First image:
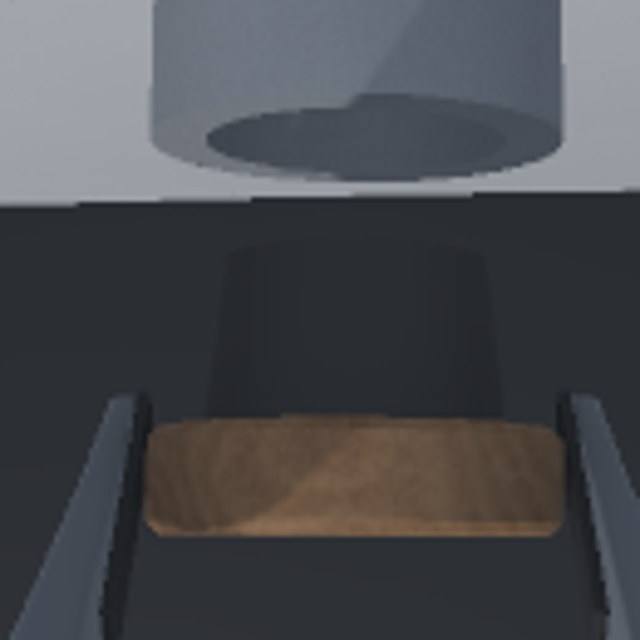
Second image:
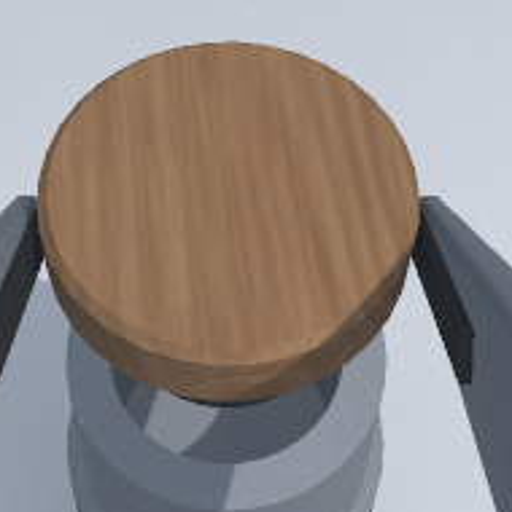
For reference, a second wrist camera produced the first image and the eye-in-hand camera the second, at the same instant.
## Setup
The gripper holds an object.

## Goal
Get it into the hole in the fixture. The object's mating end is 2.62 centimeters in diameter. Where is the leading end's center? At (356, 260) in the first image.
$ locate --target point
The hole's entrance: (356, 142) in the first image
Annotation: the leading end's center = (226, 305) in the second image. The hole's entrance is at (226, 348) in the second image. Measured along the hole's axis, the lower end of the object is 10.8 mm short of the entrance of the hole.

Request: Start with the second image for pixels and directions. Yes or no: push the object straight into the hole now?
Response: Yes. It's lined up and straight, so slide it straight in.
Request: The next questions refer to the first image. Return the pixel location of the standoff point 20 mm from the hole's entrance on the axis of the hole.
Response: (355, 363)
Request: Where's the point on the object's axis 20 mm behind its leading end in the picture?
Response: (354, 485)
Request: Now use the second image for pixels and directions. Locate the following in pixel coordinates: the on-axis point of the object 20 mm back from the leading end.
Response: (228, 205)
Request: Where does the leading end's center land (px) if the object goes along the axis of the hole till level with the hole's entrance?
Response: (226, 350)
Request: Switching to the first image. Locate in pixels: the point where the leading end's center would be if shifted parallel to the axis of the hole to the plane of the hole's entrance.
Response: (356, 141)
